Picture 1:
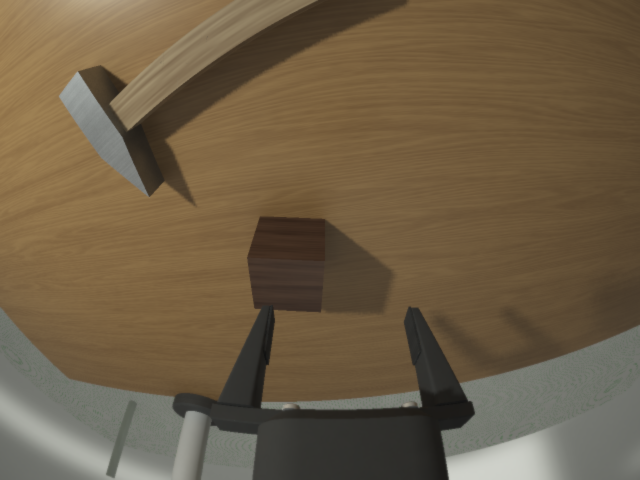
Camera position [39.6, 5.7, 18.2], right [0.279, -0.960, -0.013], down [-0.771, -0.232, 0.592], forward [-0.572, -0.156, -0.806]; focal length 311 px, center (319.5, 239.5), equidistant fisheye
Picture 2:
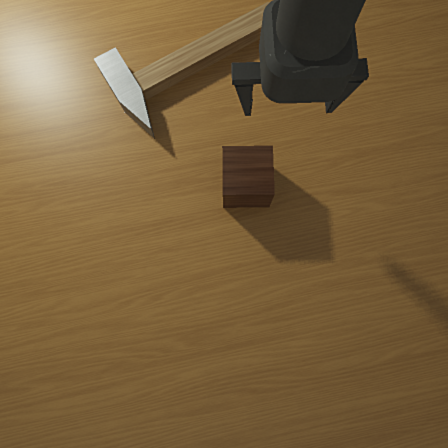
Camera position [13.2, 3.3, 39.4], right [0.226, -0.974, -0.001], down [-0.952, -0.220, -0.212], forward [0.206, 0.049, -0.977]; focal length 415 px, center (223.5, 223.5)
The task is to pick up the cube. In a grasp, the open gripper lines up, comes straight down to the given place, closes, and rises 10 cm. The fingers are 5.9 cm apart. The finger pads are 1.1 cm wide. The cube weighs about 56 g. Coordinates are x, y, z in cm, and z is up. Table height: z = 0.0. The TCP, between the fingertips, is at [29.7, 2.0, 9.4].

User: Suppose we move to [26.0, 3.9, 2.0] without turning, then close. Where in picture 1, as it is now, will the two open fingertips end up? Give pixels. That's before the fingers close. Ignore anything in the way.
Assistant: [250, 258] and [336, 260]

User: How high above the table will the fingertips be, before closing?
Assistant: 2.0 cm

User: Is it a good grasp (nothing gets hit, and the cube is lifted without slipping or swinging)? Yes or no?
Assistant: Yes

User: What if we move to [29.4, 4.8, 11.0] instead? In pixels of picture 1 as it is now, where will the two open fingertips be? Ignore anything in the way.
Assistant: [202, 330] and [347, 337]

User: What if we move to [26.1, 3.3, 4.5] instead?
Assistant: [253, 284] and [346, 286]

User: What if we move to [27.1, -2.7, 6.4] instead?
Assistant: [350, 316] and [442, 314]
